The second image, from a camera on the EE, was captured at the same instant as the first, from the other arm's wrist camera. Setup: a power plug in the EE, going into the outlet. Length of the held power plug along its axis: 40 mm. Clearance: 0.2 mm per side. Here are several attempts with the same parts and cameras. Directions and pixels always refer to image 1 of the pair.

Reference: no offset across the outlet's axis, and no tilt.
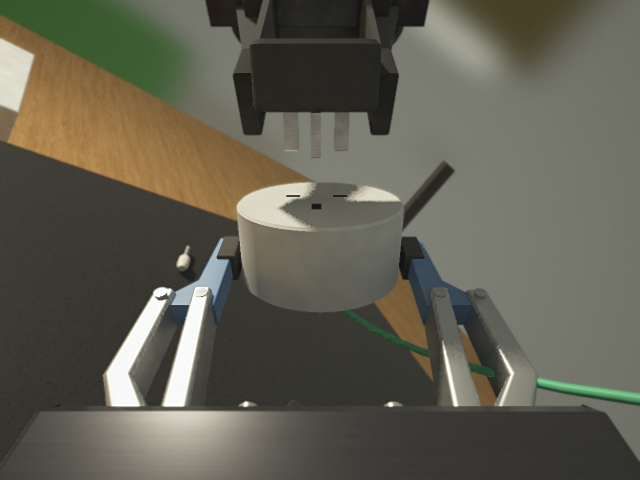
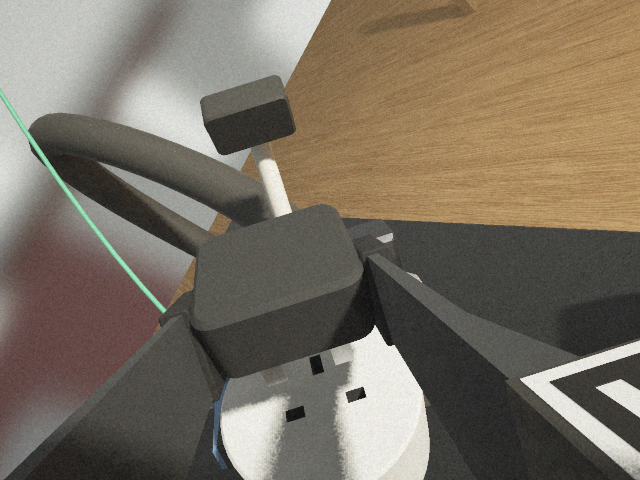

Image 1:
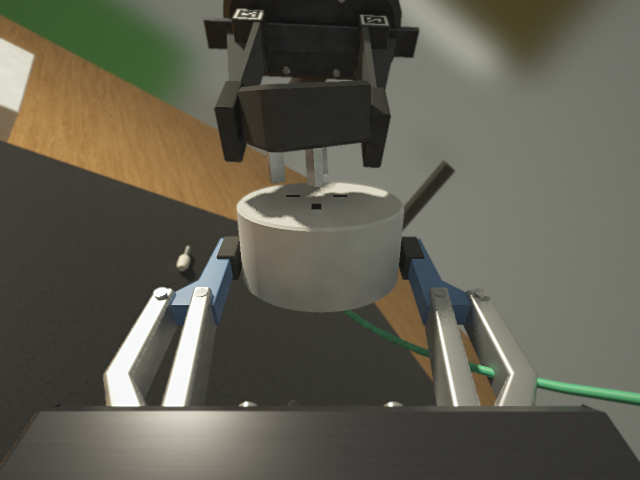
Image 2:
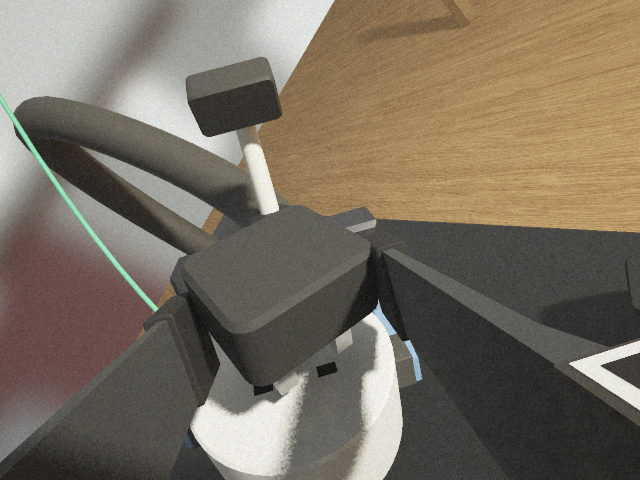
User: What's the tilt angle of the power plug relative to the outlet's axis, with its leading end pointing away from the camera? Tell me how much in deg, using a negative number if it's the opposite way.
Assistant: 0
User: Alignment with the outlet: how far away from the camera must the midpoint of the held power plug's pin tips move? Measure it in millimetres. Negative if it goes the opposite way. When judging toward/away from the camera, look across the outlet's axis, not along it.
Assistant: -4.2
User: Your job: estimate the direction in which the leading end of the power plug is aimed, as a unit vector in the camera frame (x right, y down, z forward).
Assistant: [0.05, 0.92, 0.38]

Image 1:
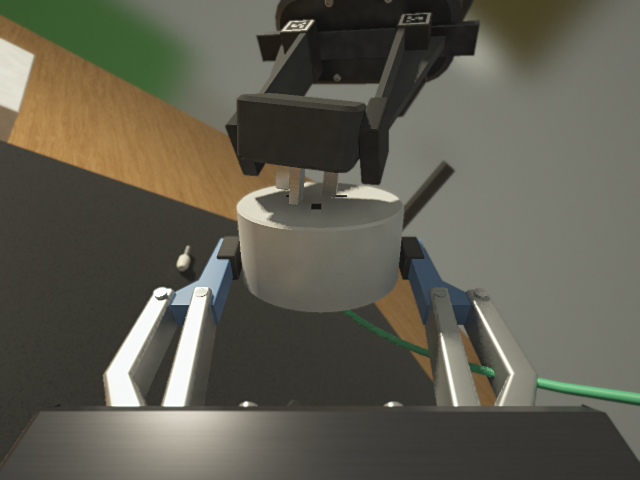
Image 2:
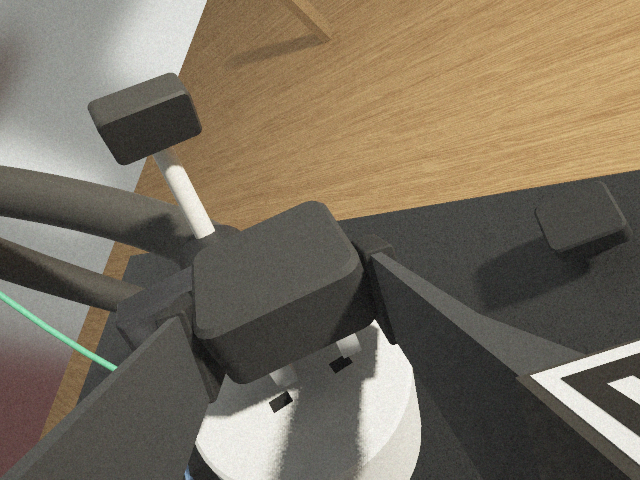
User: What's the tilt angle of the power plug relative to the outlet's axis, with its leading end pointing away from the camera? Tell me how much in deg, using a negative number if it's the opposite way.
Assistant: 2
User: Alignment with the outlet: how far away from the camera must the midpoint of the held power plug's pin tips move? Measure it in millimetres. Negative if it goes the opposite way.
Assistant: 1.3
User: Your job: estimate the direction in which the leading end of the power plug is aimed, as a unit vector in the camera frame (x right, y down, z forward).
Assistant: [-0.08, 0.91, 0.41]
